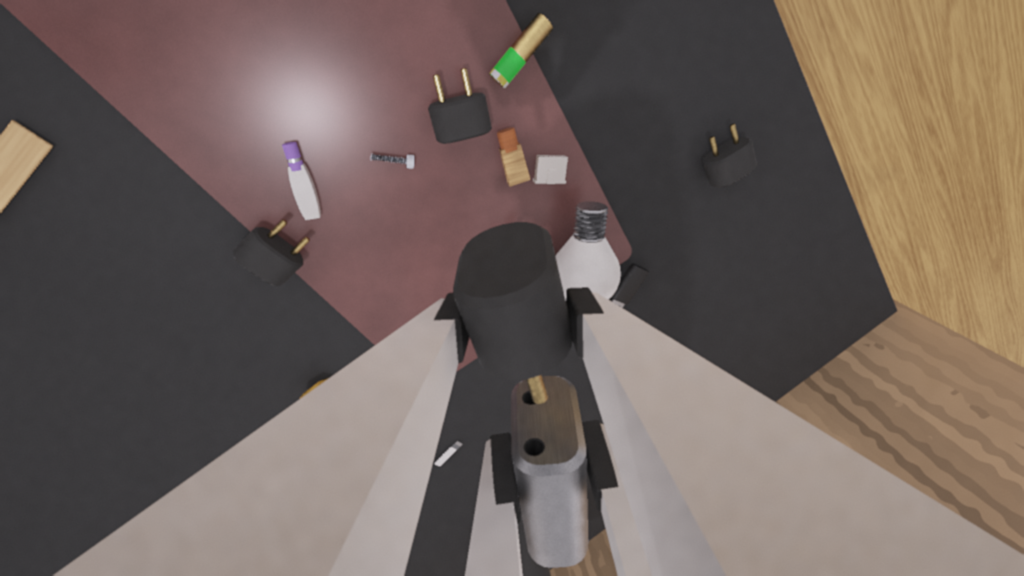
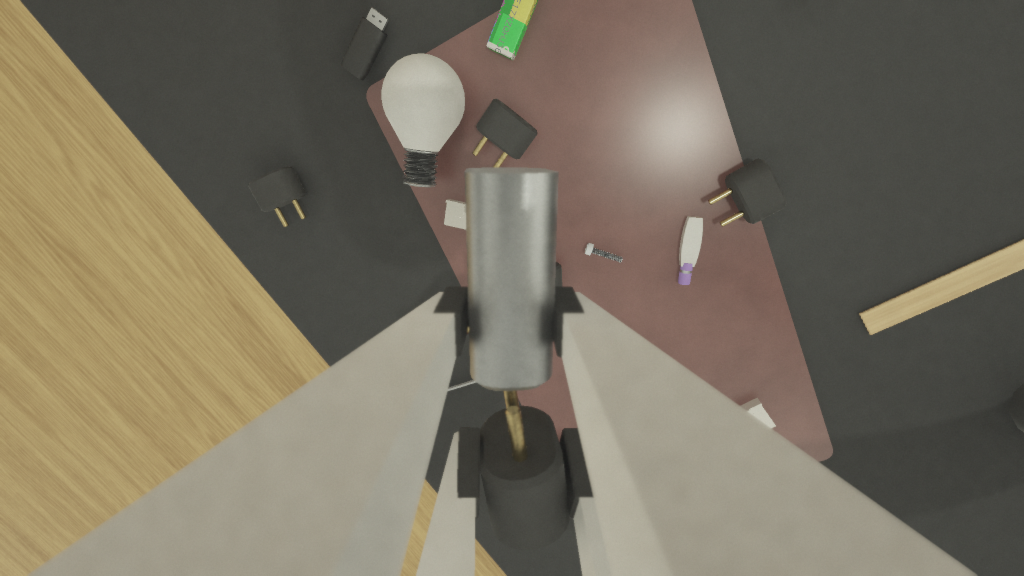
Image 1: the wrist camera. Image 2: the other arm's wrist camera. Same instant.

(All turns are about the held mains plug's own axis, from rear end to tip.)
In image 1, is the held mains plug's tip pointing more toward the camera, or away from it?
Away
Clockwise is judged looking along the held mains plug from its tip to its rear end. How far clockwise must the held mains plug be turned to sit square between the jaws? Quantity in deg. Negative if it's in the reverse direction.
0
